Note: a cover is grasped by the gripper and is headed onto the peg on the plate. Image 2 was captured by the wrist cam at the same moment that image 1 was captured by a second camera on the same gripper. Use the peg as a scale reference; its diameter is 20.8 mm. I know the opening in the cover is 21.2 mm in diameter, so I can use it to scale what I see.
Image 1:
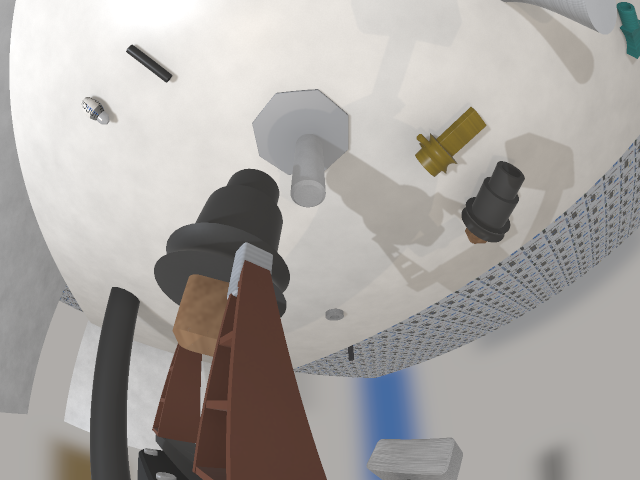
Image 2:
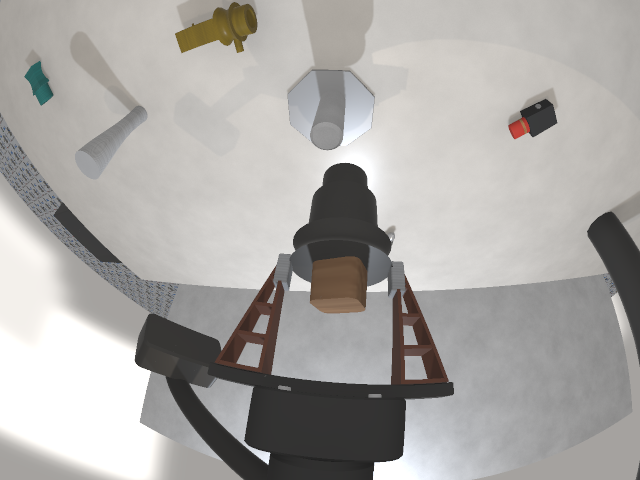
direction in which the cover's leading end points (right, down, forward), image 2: [0.10, -0.83, 0.55]
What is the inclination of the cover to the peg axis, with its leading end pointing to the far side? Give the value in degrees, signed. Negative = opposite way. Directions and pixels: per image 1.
1
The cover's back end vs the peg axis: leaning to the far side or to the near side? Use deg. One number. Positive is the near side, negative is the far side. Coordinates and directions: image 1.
1
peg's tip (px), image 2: (326, 138)
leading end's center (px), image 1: (253, 191)
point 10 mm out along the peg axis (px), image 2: (324, 146)
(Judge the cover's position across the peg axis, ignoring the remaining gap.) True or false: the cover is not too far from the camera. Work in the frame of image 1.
True
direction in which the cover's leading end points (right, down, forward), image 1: [0.03, -0.73, 0.69]
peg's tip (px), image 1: (308, 196)
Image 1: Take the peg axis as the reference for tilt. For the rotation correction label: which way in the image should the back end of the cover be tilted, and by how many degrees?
Right, 4°
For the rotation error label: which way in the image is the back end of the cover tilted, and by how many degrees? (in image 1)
Left, 4°
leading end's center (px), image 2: (345, 179)
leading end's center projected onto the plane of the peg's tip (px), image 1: (254, 185)
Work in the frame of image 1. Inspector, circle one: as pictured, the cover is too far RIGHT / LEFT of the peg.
Left
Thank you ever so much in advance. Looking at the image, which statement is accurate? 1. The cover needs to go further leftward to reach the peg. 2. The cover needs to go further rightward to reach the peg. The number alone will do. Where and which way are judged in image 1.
2
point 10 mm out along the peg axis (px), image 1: (307, 207)
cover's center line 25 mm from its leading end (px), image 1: (241, 221)
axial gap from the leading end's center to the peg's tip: 5 mm
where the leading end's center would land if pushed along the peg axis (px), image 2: (345, 174)
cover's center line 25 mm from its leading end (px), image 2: (344, 207)
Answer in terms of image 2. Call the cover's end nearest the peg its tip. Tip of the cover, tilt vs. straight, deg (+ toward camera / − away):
4°
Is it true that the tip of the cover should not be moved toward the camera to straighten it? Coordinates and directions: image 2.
Yes
